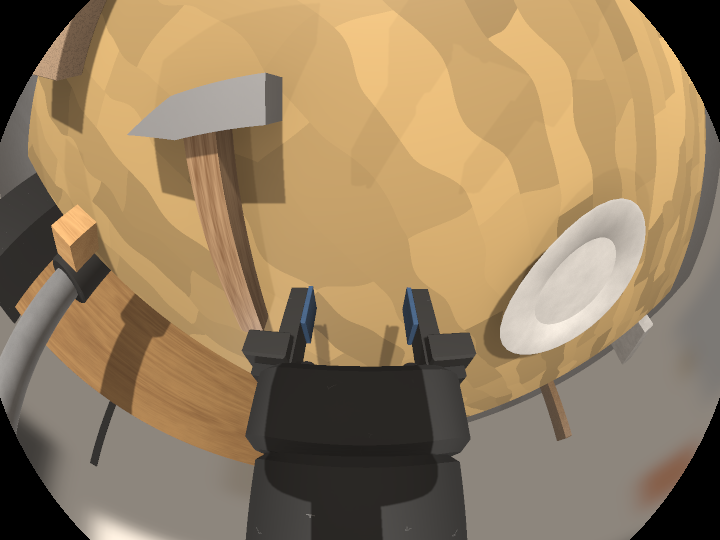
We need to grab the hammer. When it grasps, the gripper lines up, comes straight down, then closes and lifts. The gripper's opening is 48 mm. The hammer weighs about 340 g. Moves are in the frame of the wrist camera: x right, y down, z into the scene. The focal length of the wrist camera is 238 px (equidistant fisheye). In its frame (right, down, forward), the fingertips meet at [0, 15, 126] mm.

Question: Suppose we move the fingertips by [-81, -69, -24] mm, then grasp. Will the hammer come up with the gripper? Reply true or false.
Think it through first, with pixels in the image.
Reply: Open fingertips: [178, 176] and [246, 163]
Their height above the table: 12 mm
Way in: clear.
The fingers overlap it by 6 mm from their tips.
Width at the pads: 21 mm
Once gripped, the pads press on it head-on.
Weight: about 340 g
Center of mass: [209, 125], 24 mm horizontally from the middle of where it's gripped
The pads can hold that.
Answer: true

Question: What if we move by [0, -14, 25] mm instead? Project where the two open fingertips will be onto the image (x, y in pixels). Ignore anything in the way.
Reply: [322, 270] and [397, 271]

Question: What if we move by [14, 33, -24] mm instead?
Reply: [338, 374] and [439, 372]
